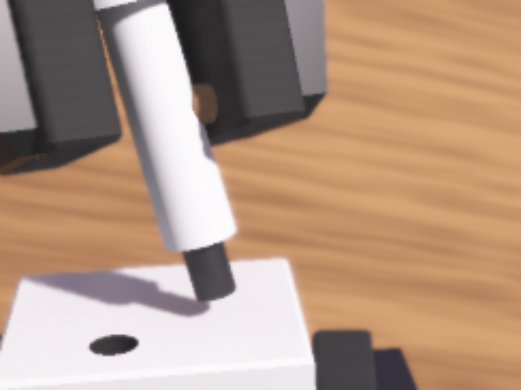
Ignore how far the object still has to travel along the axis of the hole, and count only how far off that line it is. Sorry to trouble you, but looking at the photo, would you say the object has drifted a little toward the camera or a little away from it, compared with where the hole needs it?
away

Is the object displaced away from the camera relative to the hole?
Yes

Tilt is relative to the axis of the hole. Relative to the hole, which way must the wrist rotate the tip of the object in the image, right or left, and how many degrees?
Left, 11 degrees

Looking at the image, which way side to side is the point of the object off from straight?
Right

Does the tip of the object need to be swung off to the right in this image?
No.

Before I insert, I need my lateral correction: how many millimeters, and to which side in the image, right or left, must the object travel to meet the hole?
9.8 mm, left

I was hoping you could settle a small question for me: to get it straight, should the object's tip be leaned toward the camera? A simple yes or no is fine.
No

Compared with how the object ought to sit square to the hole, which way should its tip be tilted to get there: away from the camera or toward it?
Away from the camera
